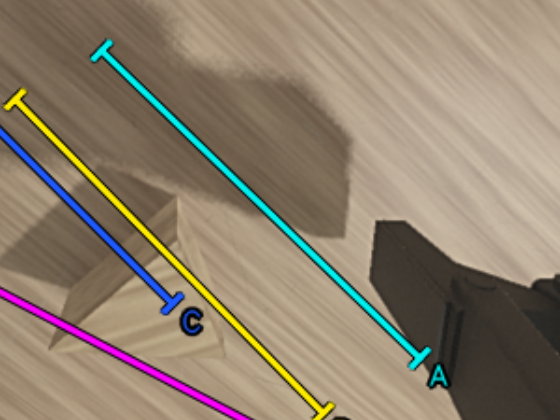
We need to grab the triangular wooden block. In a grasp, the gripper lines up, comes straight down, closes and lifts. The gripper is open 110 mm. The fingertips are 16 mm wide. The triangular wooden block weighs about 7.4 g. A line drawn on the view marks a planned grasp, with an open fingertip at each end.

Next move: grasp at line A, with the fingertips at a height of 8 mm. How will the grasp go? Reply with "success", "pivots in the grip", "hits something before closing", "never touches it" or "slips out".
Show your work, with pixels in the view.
Open fingertips: (101, 50) and (419, 358)
Way in: clear.
Between the pads: nothing. They close 7 mm to the side of it.
Answer: never touches it
